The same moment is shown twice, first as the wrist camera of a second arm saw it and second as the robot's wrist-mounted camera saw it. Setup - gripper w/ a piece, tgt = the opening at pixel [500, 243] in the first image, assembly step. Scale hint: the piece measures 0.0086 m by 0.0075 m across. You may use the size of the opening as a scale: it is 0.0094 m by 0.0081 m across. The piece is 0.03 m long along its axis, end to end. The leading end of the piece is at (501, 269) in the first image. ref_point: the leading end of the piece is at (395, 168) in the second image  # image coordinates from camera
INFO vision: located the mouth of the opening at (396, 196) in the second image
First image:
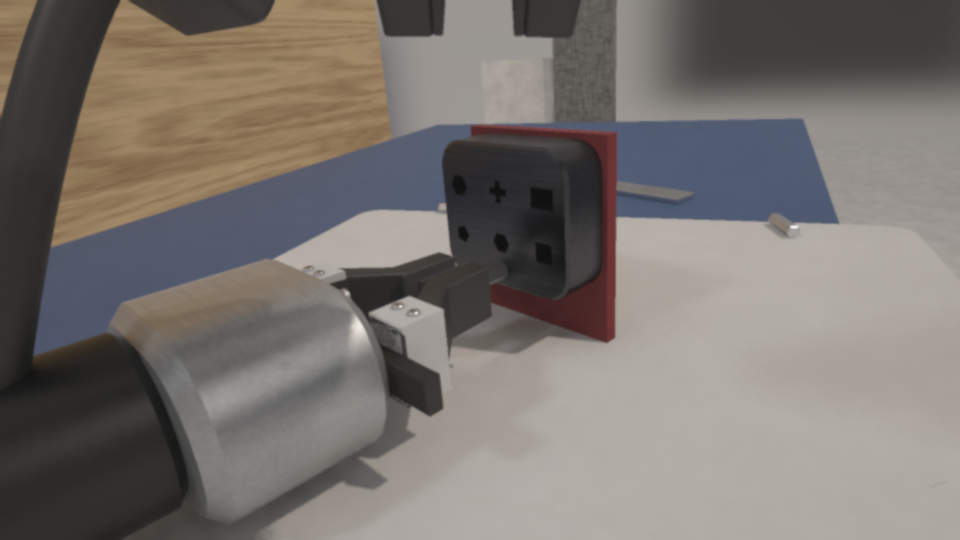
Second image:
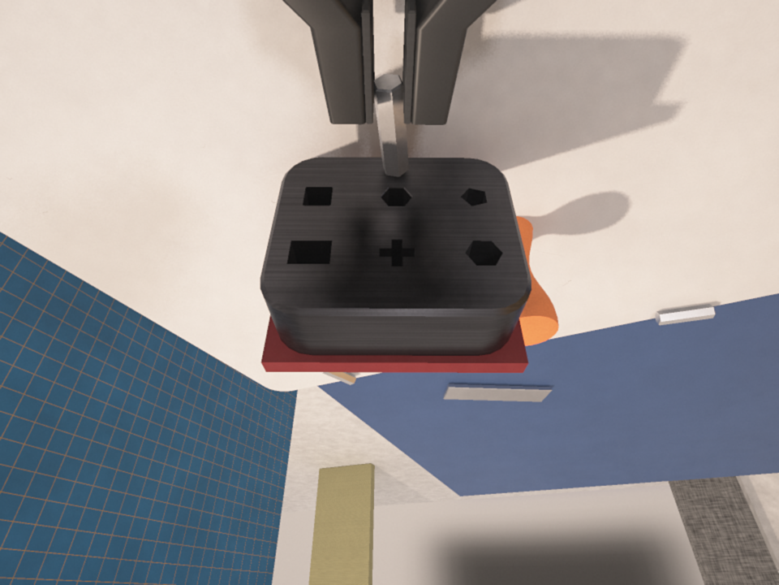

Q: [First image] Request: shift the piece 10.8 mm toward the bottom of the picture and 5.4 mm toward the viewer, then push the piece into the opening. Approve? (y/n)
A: No. That move goes the wrong way. Swing the piece's tail end 7° away from the viewer, pivoting on its leading end. Turn it 16° anticlockwise, as seen from its tail end. Shift the piece 10.8 mm toward the top of the picture and 5.4 mm toward the viewer. Then guide it straight in.
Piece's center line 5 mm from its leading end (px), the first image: (494, 272)
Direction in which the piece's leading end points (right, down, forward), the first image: [0.65, -0.24, 0.72]
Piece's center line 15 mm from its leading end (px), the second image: (392, 129)
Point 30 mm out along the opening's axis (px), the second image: (398, 103)
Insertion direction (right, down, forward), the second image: [-0.01, 0.58, 0.81]
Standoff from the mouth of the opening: 0.8 mm
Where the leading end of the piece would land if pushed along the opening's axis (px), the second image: (395, 170)
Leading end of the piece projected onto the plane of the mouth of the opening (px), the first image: (502, 269)
